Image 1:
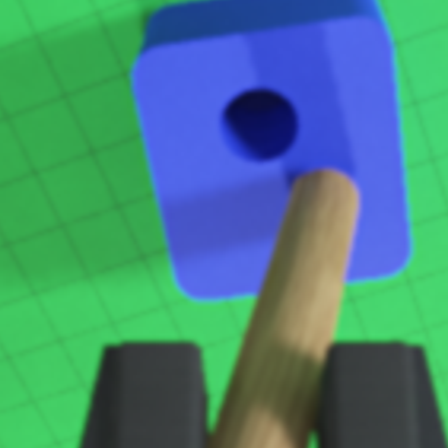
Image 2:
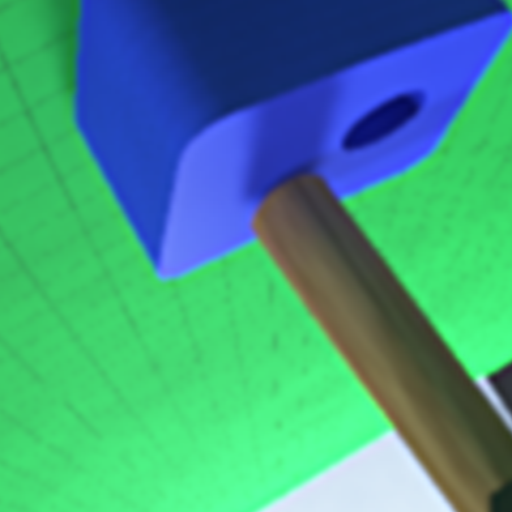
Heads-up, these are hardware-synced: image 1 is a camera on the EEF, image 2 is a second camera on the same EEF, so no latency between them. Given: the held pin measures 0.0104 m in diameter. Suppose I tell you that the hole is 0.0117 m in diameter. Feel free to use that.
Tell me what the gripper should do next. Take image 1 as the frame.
Tilt the held pin's back end 10° to the right, pivoting on its tip. Shift the held pin 9 mm to the left and 12 mm toward the viewer. Then guide it straight in.
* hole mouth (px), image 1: (259, 125)
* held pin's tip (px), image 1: (324, 200)
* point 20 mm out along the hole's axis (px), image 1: (259, 182)
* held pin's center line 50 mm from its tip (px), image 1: (271, 402)
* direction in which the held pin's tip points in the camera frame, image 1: [0.17, -0.49, 0.85]
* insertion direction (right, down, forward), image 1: [0.00, -0.48, 0.88]
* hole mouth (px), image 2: (384, 120)
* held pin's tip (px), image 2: (288, 205)
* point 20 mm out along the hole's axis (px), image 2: (475, 262)
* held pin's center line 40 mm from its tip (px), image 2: (490, 479)
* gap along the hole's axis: 2 mm
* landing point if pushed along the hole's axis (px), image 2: (280, 191)
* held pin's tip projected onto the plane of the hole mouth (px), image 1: (323, 194)
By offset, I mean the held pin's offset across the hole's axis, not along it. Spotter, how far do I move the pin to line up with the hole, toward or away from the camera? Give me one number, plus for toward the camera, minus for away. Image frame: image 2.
+2 mm
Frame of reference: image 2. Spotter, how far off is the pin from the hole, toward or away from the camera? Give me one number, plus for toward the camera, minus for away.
-2 mm
